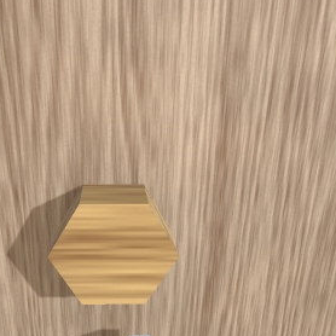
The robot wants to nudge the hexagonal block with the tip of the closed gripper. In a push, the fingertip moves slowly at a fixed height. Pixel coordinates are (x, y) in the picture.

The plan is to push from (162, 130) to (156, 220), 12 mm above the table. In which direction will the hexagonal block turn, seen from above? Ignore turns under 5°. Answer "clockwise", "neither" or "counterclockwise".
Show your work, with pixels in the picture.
In the picture, it goes mostly down.
The center of mass is at (113, 243). Projected to the push's height, it's at (113, 249).
The push's line passes right of the center of mass.
Pushing down, right of the center of mass, turns it clockwise.
Answer: clockwise
